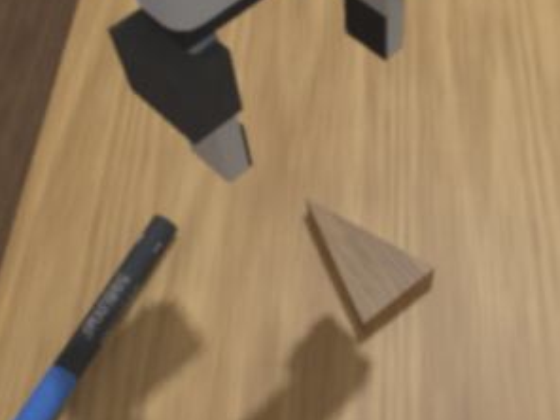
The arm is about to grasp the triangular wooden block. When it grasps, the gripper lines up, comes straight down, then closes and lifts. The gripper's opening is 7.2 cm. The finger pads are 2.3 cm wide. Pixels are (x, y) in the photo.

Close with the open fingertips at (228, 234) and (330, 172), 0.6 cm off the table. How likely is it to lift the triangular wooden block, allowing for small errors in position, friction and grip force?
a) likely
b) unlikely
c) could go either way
b
